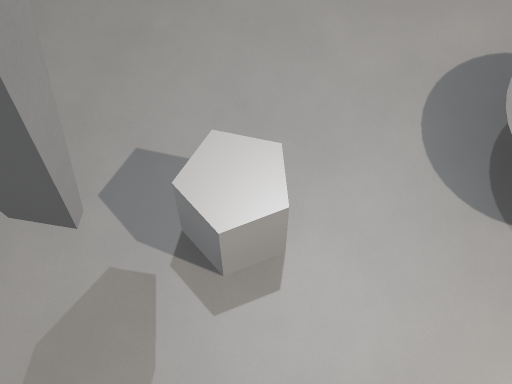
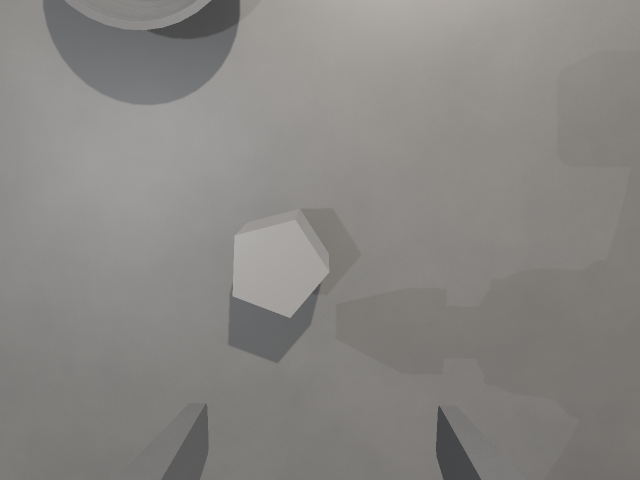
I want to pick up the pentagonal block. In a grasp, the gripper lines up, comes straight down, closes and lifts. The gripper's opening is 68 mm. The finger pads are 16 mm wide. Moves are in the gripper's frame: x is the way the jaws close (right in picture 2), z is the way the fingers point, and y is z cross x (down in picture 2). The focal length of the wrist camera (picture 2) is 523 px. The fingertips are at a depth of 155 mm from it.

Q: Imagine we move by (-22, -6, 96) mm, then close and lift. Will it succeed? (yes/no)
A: no

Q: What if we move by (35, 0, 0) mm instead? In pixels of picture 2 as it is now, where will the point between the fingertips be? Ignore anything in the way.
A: (440, 428)

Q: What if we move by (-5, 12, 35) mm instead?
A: (308, 406)
